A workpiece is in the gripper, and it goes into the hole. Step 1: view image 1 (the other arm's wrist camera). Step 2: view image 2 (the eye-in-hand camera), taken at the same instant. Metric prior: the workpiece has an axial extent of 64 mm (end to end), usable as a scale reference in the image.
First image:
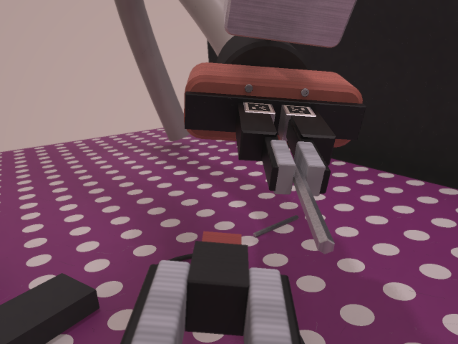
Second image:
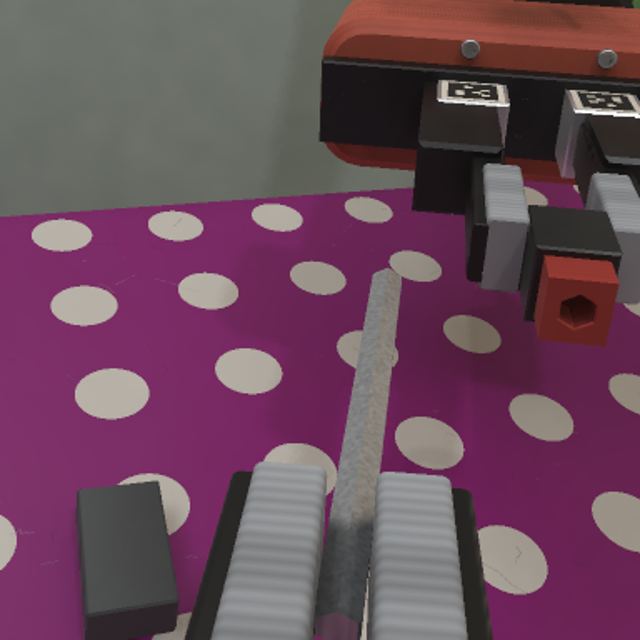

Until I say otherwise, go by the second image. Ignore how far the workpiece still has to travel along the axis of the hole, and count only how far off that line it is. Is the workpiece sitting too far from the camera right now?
No
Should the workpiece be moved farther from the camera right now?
Yes
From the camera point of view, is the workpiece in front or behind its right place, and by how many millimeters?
In front, 7.9 mm
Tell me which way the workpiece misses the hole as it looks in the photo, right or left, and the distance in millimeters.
Left, 29.1 millimeters
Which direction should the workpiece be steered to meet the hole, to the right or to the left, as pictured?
It should be steered to the right.
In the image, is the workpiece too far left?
Yes
